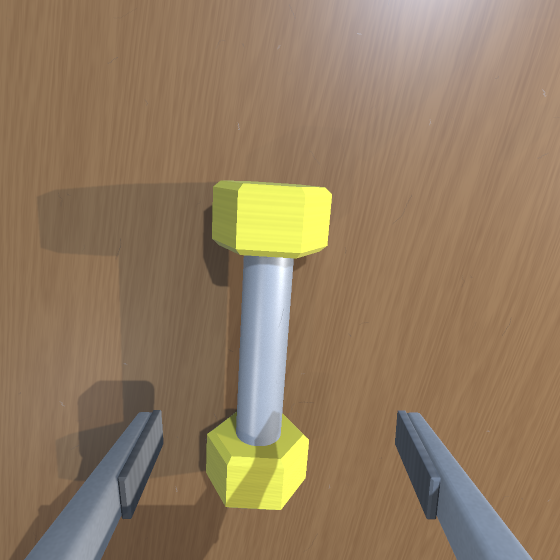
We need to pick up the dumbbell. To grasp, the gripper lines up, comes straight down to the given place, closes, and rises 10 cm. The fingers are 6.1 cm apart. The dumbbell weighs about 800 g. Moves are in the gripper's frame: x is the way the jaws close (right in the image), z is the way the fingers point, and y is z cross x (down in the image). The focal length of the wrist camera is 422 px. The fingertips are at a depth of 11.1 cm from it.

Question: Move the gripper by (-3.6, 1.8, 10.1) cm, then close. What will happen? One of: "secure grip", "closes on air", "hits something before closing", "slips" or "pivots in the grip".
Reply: hits something before closing

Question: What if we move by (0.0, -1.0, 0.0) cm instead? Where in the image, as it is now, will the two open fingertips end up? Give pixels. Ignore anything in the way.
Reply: (160, 391) and (398, 391)

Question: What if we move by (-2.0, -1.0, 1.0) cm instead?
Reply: (99, 375) and (318, 375)

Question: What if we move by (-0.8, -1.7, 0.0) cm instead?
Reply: (128, 366) and (370, 366)

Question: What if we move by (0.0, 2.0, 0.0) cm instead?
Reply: (167, 489) and (390, 489)
